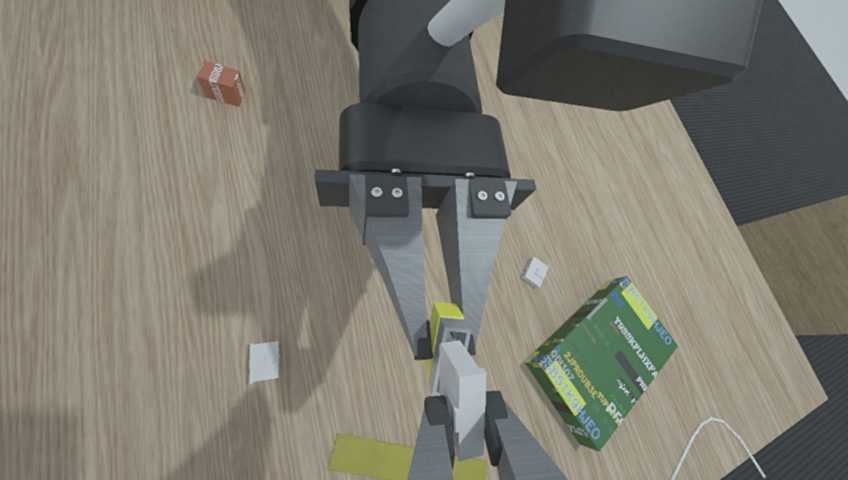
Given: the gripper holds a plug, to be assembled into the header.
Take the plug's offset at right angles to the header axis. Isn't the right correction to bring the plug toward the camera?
No
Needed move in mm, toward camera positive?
-5.8 mm
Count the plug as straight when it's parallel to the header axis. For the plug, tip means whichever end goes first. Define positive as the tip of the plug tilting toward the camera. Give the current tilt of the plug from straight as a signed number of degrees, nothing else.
3
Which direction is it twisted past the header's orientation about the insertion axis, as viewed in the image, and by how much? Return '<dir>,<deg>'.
counterclockwise,11
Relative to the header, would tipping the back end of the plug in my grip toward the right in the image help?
No
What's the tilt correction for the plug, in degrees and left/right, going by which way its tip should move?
6° right
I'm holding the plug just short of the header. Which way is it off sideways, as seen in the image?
Left.
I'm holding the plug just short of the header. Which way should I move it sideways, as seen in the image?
Right.
